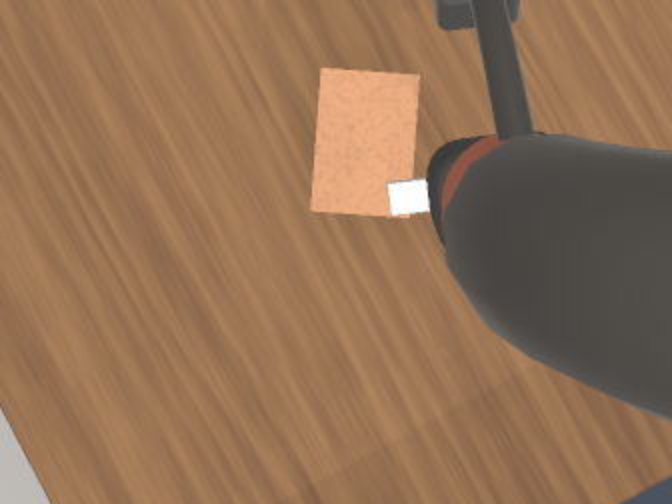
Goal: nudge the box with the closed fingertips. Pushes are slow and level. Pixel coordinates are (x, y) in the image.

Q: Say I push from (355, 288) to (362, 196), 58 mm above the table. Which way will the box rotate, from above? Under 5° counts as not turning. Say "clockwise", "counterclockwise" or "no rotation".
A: no rotation
